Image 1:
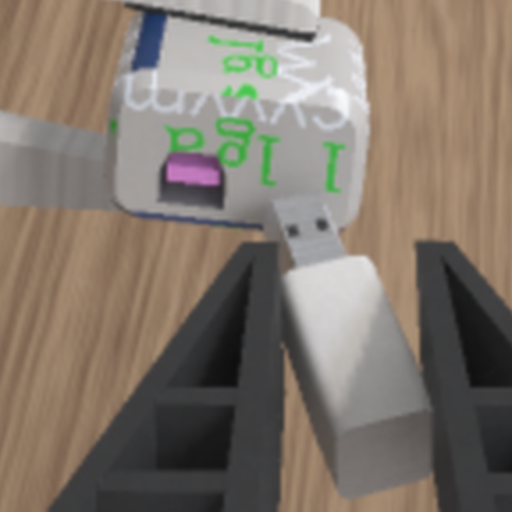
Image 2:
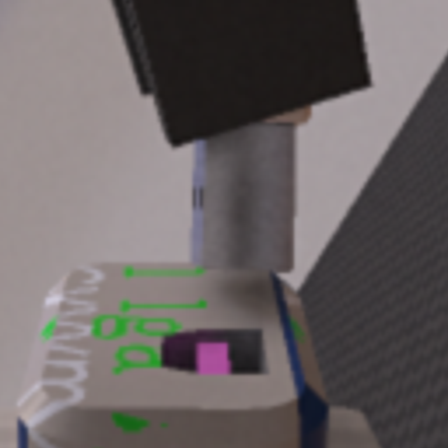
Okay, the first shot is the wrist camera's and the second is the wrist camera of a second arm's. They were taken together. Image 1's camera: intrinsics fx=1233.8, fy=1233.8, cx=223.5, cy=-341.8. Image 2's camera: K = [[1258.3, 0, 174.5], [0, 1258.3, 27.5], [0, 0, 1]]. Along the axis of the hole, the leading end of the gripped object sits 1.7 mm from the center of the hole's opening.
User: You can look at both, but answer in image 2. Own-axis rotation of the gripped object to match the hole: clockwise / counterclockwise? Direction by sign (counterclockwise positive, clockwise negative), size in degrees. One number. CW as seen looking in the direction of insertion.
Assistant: -8
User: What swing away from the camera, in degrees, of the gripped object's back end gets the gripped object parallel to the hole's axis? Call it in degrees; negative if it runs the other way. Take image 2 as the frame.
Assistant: -17
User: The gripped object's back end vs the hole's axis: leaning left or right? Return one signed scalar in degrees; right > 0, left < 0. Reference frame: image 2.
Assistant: 1
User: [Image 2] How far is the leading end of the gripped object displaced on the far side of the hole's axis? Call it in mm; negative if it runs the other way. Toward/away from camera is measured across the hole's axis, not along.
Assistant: 12.9
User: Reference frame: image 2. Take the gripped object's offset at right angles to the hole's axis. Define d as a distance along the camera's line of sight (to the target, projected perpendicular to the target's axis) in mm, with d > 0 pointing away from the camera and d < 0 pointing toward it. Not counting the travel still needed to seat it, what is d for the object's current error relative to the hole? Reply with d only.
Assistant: 12.9
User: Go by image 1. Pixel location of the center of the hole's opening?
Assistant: x=192, y=179
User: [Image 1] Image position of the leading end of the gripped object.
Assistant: x=294, y=218
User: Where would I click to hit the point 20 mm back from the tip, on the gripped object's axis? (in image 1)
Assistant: x=347, y=353
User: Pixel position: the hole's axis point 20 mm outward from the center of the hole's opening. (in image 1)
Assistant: x=176, y=303
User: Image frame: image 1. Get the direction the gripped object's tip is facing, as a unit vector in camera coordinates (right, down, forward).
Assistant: [-0.22, -0.29, 0.93]
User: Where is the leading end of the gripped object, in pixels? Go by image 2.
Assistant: x=239, y=268
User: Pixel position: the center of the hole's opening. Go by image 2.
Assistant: x=213, y=350
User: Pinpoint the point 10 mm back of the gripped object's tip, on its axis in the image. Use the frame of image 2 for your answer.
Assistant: x=242, y=147
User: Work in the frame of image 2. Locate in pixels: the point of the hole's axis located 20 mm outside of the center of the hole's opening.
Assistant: x=215, y=81
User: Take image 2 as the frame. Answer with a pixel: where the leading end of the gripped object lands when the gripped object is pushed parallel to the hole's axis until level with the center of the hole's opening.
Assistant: x=239, y=288
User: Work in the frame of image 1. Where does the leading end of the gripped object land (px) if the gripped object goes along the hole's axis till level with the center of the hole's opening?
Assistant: x=295, y=208
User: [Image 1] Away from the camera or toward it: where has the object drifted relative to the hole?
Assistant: Away from it
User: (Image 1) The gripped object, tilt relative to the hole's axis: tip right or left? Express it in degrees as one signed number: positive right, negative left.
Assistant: -17
